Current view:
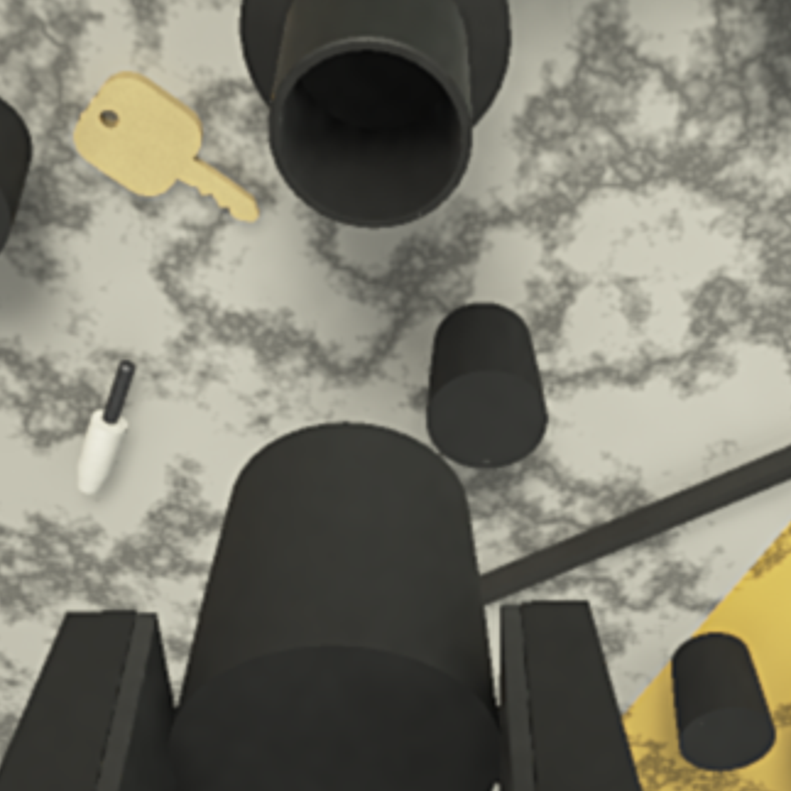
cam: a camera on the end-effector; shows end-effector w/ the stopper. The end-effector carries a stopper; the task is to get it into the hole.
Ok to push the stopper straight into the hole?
Yes. It's lined up and straight, so push it straight in.
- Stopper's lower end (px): [350, 517]
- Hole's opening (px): [370, 138]
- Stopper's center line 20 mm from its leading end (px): [342, 666]
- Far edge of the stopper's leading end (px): [345, 603]
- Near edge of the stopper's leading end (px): [355, 422]
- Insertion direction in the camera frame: [-0.06, -0.66, 0.75]
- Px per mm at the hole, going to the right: 7.1
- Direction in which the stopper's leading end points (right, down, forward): [-0.06, -0.66, 0.75]
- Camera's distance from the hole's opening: 20.9 cm
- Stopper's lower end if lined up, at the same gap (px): [349, 517]
